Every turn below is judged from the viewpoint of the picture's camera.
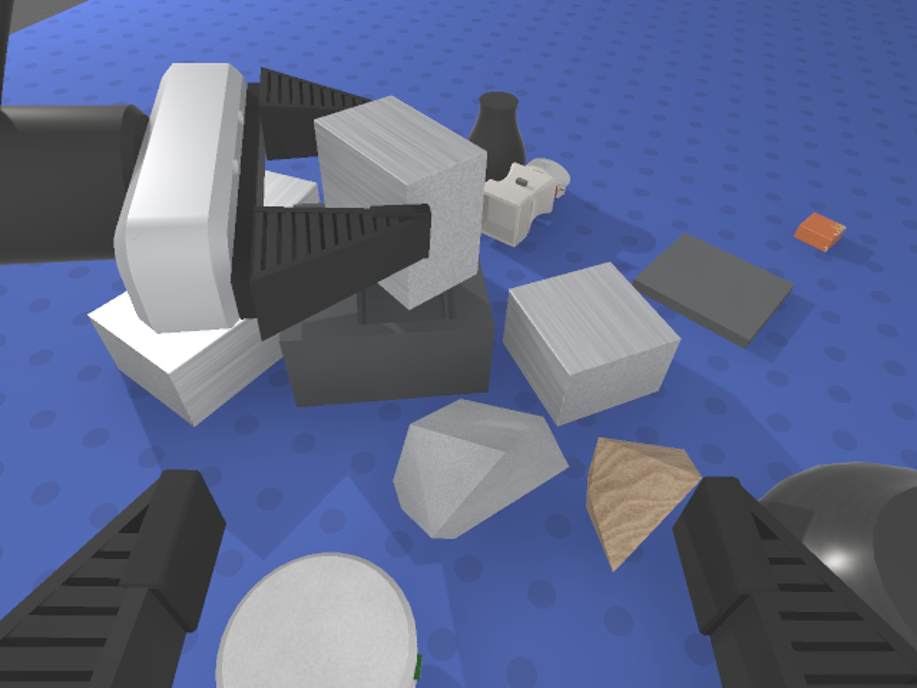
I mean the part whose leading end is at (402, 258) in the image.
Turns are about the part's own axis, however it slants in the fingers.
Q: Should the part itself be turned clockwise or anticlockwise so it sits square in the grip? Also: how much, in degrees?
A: Clockwise, 30 degrees
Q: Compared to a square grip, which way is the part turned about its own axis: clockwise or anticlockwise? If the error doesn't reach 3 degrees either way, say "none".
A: Anticlockwise
